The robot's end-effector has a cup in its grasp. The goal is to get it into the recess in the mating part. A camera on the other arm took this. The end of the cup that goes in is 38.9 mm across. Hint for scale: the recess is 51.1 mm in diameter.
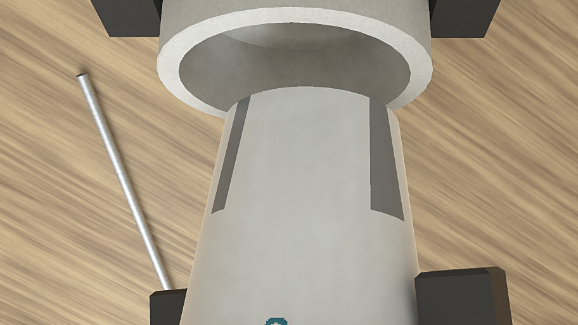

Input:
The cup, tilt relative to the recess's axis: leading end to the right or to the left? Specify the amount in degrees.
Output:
2° right

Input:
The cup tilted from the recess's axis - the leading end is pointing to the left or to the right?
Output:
right

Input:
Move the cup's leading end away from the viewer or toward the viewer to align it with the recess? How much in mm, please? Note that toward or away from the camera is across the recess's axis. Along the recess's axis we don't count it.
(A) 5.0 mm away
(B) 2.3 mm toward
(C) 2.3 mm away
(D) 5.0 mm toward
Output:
D

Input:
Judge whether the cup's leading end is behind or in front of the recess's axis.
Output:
behind

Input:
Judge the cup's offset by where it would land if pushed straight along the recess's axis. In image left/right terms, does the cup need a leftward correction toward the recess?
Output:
Yes

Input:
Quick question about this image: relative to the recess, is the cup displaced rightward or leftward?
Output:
It's displaced rightward.

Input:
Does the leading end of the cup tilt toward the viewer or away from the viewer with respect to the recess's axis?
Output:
away

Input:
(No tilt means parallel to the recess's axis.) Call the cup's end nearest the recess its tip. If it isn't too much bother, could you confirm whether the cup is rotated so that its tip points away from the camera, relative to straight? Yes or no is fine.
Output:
Yes

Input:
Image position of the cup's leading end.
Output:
(311, 127)

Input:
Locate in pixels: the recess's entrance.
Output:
(294, 81)

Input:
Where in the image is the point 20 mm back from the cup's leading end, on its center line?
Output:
(308, 212)

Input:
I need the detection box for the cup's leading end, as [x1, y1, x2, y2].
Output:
[225, 86, 398, 158]

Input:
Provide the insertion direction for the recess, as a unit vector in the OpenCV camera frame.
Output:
[0.01, -0.94, 0.33]

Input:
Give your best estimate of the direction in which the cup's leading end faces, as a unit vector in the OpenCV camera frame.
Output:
[0.04, -0.92, 0.39]

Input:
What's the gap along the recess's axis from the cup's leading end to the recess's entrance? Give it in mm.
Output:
9.0 mm

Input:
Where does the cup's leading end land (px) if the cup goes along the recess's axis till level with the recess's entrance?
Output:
(312, 90)

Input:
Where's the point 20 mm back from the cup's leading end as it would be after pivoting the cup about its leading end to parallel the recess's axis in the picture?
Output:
(311, 213)
